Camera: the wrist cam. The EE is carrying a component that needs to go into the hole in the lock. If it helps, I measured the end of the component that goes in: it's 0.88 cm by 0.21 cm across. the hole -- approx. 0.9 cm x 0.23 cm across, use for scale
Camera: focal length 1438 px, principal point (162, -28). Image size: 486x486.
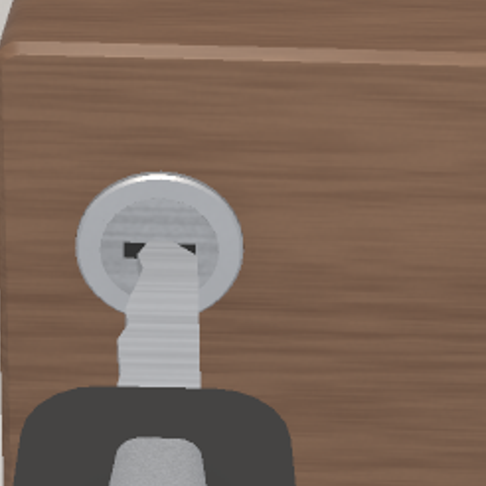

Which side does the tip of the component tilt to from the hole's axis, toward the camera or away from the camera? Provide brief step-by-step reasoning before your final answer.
If it were straight, the component would be seen about 31° from end-on
It's seen about 34° from end-on
Its rear end leans 34 - 31 = 3° away from the camera, so its tip points toward the camera
Final answer: toward

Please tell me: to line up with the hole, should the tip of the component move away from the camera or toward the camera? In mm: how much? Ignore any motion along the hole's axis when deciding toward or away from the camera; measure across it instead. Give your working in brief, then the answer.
Tip at (159, 248), hole at (159, 251)
Gap along the axis ≈ 7.6 mm
Pushed straight in, it lands at (161, 215)
Its miss has a component of 35.8 px toward the camera
Scale that way ≈ 7.07 px/mm
Offset = 35.8 / 7.07 = 5.1 mm
Final answer: 5.1 mm away

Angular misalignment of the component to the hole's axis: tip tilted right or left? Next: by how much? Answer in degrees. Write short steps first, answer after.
Tip at (159, 248)
30 mm back along its center line: (156, 419)
If it were straight, that would be at (153, 409)
The difference has a component of 2.7 px right
At about 10.14 px/mm, that's 2.7 / 10.14 = 0.3 mm
Its rear end leans asin(0.3 / 30) = 1° that way, so its tip points left
Final answer: 1° left

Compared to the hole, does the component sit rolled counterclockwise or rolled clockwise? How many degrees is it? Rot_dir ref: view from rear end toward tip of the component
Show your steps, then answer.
Across its tip, its midline runs from (148, 247) to (171, 248)
Matched to the hole, that would run from (148, 247) to (171, 248)
So it's rolled about 0°
Final answer: 0°
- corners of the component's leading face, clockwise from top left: (148, 240), (171, 240), (170, 255), (148, 255)
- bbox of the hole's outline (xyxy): [123, 242, 195, 259]
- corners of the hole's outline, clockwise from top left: (123, 242), (195, 244), (195, 259), (123, 258)
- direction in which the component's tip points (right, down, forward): [0.01, -0.39, 0.92]
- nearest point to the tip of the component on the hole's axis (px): (158, 284)
